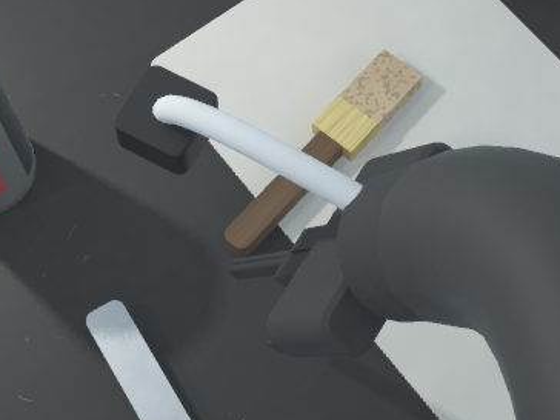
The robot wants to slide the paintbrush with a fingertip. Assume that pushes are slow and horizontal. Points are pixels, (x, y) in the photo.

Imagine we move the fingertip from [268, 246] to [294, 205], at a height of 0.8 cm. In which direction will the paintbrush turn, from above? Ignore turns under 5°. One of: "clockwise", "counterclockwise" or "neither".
neither
